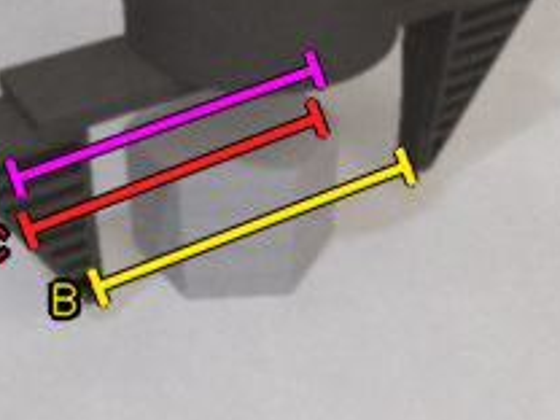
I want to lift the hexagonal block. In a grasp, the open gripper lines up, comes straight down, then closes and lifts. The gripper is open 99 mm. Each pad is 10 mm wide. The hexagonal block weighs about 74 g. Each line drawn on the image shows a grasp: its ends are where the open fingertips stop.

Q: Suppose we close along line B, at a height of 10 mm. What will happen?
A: It's held firmly, and lifts cleanly.
